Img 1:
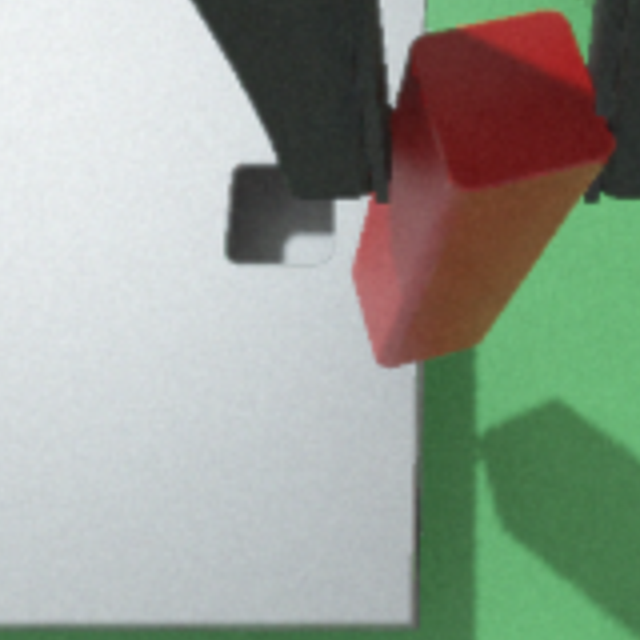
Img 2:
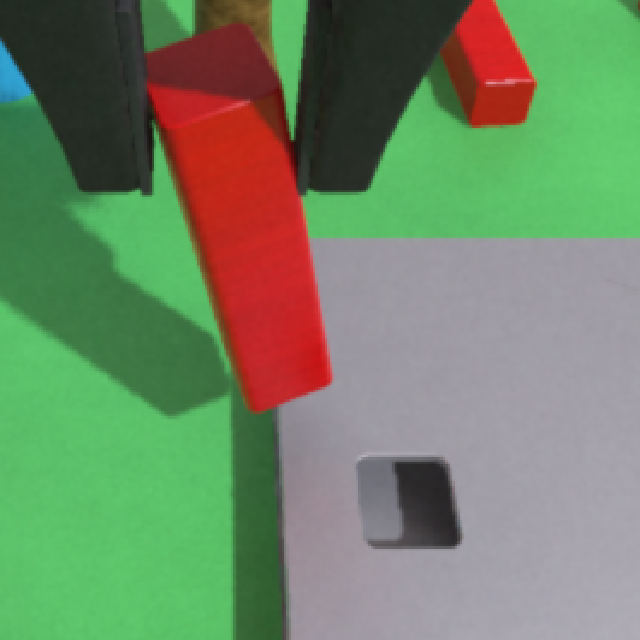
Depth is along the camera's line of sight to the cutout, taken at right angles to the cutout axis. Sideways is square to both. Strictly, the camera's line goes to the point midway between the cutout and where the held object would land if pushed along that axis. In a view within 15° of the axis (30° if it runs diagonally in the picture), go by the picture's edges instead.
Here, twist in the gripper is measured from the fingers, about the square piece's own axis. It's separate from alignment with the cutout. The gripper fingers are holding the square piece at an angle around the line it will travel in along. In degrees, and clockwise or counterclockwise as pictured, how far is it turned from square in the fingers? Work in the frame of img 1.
17.5 degrees, counterclockwise
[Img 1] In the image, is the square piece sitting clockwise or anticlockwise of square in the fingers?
anticlockwise
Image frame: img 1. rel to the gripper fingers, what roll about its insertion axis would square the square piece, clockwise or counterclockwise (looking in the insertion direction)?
clockwise
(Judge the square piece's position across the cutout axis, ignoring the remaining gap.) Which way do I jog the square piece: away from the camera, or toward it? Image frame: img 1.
away
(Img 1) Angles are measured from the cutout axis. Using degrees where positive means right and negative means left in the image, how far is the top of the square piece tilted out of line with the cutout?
9.6°
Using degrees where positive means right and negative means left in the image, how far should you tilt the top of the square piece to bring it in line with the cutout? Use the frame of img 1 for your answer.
-9.6°
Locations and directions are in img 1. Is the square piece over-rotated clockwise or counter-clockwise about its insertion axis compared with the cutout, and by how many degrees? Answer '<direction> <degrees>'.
counter-clockwise 17.5
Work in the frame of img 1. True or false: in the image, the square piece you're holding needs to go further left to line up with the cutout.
True
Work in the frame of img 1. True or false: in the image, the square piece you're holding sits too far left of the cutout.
False
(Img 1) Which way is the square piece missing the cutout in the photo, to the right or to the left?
It's missing it to the right.
